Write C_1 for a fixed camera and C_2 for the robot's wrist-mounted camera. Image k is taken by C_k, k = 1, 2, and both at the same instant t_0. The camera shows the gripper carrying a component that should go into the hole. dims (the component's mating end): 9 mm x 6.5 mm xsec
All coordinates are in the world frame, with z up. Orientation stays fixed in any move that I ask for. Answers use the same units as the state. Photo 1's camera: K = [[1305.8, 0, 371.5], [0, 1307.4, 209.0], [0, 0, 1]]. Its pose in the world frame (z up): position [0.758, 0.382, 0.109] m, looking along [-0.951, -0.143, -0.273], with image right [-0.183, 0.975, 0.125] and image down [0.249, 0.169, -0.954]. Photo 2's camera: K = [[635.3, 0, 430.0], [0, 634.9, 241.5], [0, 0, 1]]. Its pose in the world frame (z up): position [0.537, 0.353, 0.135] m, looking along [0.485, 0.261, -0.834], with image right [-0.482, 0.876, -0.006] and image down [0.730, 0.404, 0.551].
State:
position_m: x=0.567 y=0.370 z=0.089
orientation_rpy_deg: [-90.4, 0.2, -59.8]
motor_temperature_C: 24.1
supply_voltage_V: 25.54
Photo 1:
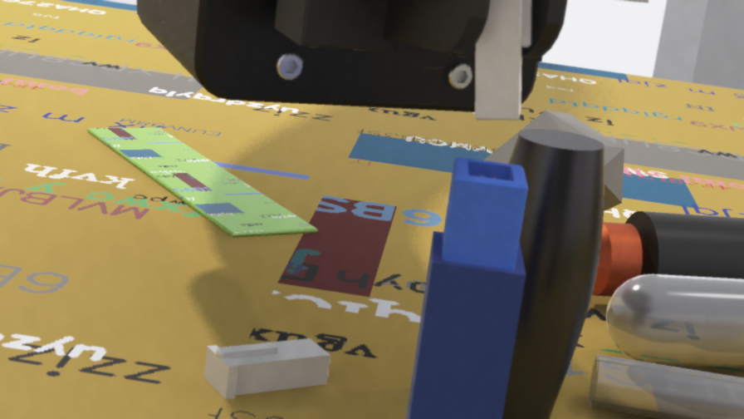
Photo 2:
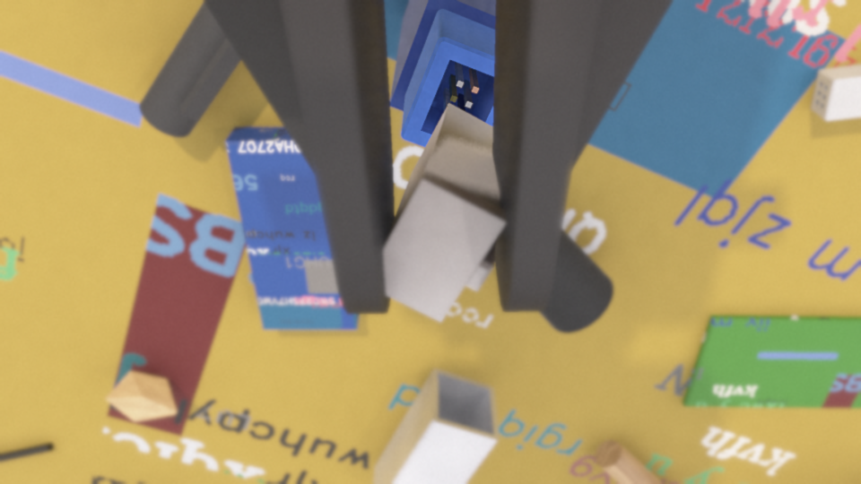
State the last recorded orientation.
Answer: [-90.4, 0.2, -59.8]
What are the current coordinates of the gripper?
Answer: x=0.567 y=0.370 z=0.089
